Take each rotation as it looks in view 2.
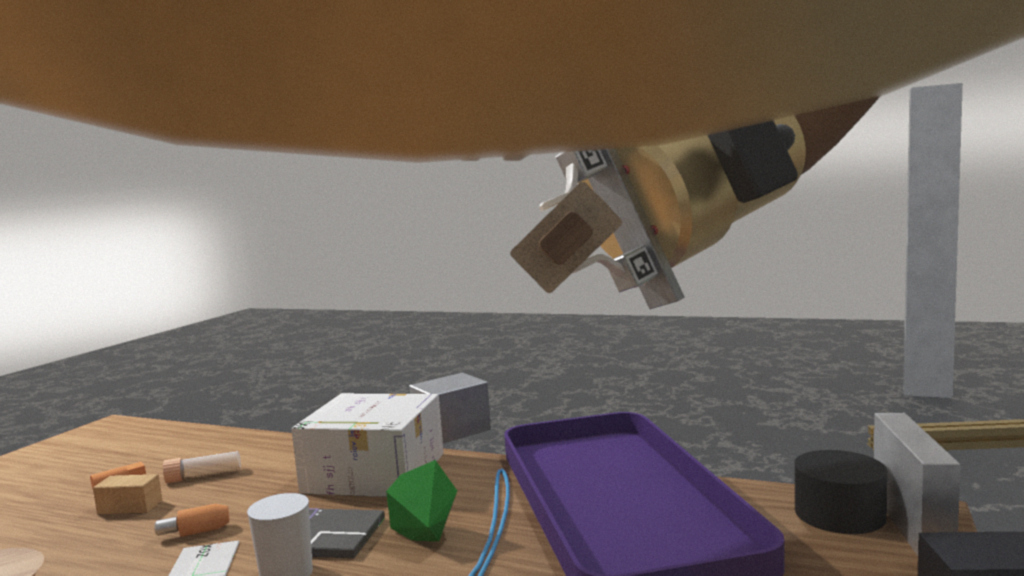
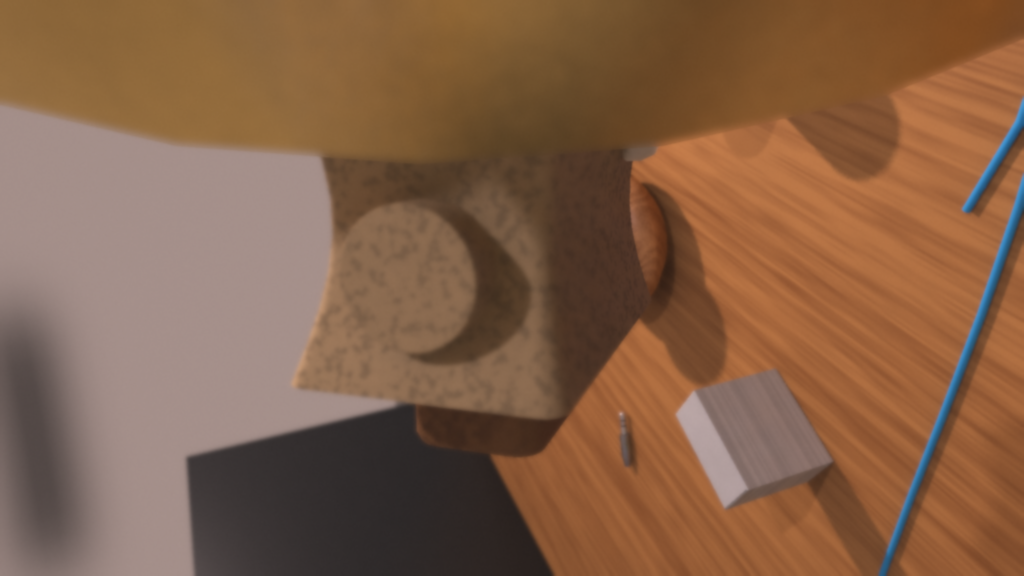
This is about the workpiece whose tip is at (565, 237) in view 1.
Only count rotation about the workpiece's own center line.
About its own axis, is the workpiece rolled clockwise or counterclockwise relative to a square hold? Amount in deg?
Clockwise, 19 degrees
